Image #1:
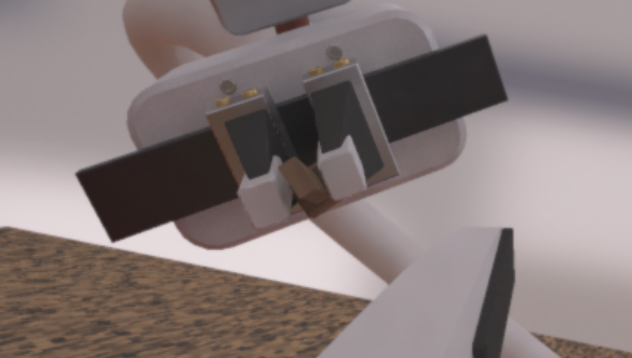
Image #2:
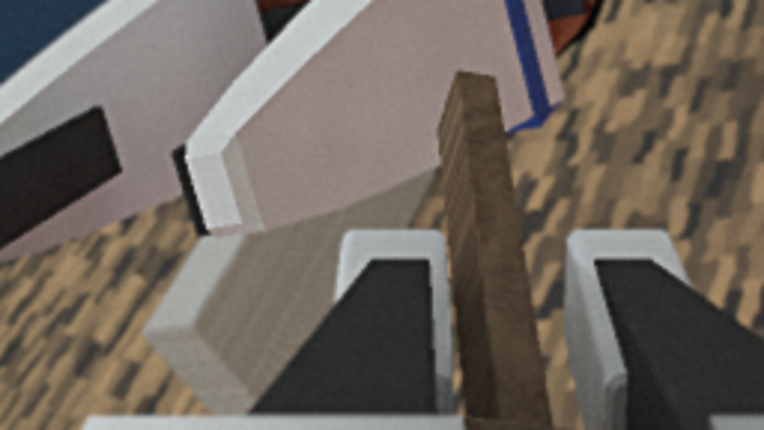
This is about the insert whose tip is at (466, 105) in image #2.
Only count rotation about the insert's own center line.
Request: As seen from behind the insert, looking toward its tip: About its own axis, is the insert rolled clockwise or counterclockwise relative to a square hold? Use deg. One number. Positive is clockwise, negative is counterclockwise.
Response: 14

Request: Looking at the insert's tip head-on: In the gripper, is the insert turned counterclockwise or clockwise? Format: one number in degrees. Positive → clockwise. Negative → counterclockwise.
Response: -14

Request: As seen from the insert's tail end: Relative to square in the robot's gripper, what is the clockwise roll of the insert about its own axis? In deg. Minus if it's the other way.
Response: 14

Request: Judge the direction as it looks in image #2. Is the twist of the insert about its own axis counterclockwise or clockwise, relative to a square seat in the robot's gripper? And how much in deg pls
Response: Clockwise, 14°
